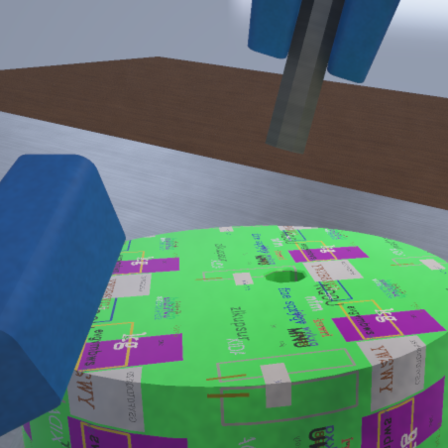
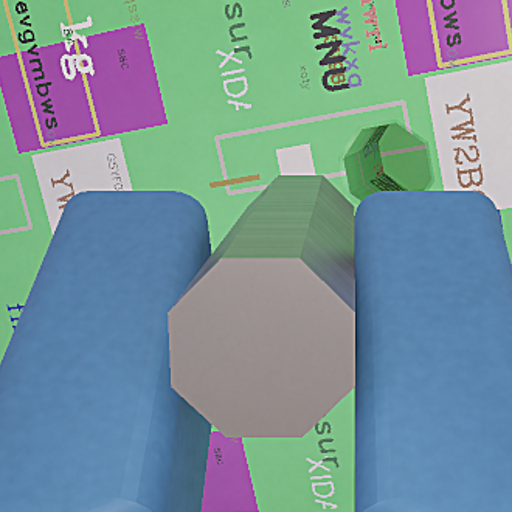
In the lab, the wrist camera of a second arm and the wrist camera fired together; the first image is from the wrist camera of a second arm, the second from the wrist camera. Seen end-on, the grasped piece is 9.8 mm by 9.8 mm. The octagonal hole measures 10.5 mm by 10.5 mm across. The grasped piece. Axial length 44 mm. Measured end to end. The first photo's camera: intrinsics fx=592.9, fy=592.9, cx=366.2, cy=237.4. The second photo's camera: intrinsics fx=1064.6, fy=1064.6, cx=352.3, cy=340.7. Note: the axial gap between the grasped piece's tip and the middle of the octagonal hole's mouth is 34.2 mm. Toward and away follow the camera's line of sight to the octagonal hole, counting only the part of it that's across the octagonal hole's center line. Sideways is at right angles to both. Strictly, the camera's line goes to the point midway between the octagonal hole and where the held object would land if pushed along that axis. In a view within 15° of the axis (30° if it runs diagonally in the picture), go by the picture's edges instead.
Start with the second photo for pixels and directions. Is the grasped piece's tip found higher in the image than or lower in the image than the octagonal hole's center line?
lower
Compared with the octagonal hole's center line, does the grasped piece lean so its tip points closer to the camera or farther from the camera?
farther
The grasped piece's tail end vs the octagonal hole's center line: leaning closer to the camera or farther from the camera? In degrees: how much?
closer, 14°
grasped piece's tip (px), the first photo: (284, 148)
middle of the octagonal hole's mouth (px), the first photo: (285, 275)
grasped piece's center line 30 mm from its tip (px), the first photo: (316, 28)
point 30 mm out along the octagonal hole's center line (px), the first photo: (284, 164)
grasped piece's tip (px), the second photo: (301, 228)
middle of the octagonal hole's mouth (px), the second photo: (386, 169)
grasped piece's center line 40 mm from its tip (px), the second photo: (267, 333)
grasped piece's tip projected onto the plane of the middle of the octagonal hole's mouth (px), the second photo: (387, 175)
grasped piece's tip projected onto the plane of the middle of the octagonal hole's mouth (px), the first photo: (285, 276)
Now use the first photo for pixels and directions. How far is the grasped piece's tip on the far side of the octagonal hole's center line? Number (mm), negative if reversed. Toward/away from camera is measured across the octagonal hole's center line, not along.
-0.8
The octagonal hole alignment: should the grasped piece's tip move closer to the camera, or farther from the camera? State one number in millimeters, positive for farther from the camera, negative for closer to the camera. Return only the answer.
0.8
